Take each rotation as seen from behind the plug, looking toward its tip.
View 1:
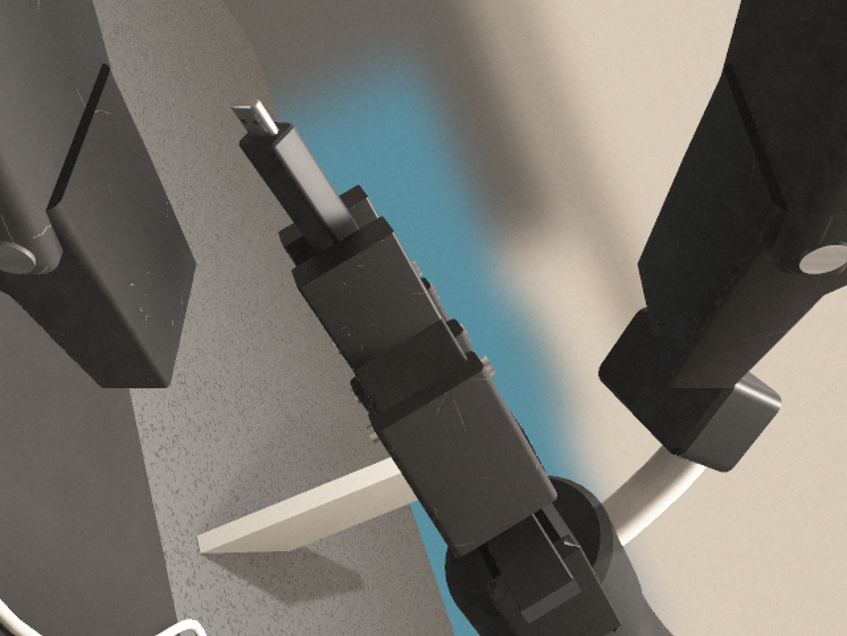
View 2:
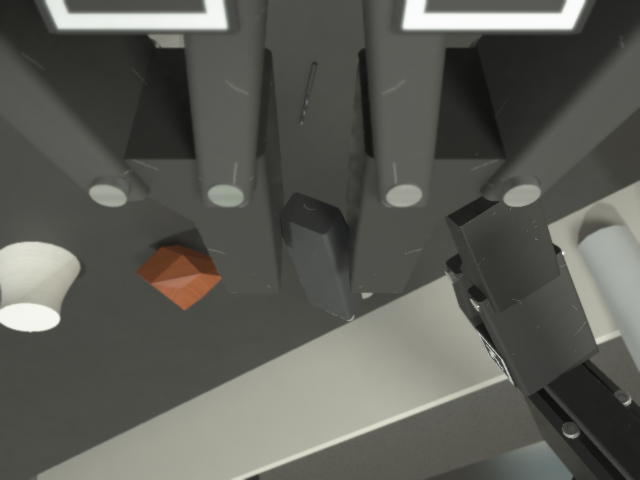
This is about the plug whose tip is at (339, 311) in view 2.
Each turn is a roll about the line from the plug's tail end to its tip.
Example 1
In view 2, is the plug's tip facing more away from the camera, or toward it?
away
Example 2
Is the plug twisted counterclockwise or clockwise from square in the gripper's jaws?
clockwise
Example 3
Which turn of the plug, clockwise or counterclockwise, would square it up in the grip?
counterclockwise
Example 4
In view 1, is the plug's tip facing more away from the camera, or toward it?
toward
